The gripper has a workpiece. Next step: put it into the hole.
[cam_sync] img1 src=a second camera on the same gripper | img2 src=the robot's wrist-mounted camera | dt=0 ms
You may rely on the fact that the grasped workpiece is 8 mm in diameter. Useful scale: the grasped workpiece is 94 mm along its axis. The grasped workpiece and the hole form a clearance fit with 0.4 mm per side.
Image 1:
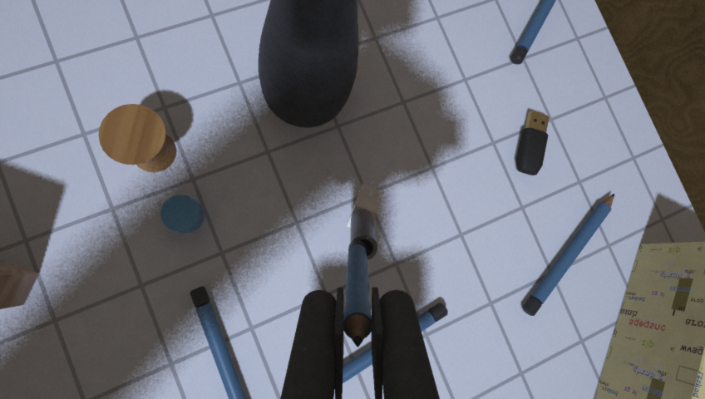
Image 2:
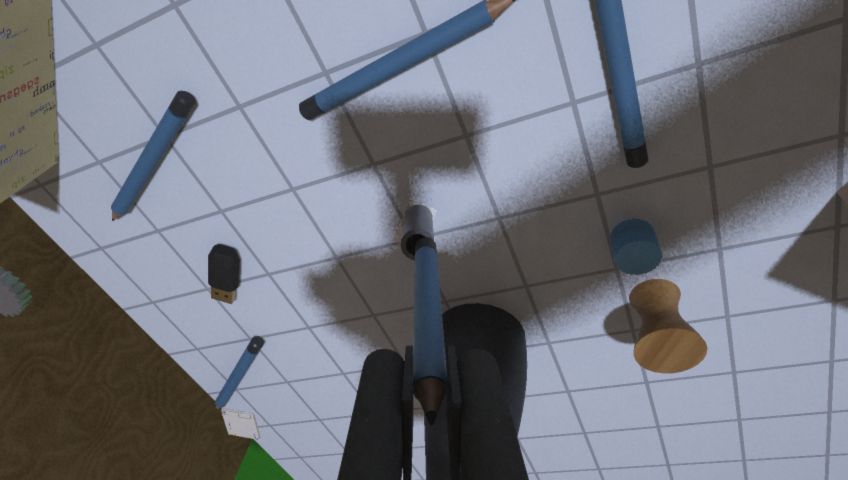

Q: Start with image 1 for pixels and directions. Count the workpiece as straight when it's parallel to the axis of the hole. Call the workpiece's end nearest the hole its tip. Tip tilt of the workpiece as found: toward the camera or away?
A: As found, the tip is tilted 6° away from the camera.
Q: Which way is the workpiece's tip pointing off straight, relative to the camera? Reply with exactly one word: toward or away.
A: away
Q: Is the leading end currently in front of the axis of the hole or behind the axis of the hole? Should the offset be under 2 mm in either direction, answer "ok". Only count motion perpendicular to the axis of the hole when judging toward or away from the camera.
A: ok
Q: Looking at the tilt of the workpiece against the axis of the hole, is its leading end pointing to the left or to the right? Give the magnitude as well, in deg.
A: 0°
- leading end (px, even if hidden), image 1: (357, 247)
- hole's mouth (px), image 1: (363, 248)
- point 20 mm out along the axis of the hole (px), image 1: (365, 265)
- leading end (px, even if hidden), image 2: (425, 246)
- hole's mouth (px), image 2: (417, 245)
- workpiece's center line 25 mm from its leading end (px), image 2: (426, 276)
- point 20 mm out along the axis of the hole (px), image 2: (416, 261)
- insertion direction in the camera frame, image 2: [0.00, -0.28, 0.96]
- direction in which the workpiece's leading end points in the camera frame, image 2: [-0.01, -0.38, 0.93]
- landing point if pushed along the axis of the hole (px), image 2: (425, 246)
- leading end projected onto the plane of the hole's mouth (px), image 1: (357, 247)
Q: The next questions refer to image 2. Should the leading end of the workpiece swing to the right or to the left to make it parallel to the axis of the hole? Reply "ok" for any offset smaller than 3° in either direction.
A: ok
